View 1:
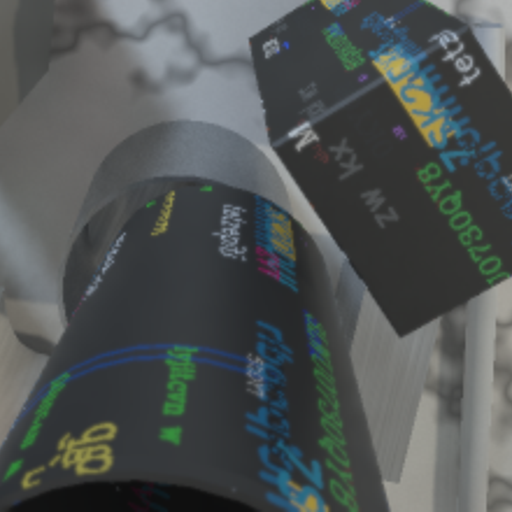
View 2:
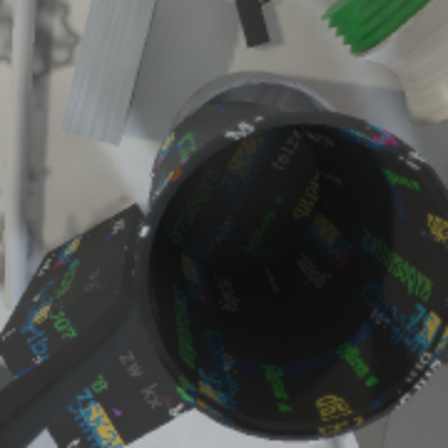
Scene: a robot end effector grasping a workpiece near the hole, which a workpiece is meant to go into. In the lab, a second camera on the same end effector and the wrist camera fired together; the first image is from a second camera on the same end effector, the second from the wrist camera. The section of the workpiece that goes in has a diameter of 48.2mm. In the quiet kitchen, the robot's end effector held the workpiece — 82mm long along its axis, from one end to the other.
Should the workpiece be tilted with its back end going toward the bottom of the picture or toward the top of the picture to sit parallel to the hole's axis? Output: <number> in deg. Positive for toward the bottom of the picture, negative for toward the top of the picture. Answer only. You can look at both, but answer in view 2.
0.1
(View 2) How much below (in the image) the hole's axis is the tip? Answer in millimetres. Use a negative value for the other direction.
2.7
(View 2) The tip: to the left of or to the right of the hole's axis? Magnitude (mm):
left, 7.6 mm
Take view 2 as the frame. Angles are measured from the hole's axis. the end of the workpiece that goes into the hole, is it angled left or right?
left
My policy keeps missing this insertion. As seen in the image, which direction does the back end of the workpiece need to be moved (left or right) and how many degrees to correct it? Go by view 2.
Left, 4.1 degrees
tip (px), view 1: (215, 294)
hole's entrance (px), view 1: (181, 296)
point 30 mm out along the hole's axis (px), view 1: (174, 390)
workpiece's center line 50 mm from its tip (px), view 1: (191, 484)
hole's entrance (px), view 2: (262, 174)
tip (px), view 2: (236, 187)
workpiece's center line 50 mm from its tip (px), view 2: (269, 232)
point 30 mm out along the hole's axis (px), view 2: (275, 197)
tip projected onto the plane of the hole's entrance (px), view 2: (235, 184)
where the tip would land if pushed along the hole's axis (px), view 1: (215, 284)
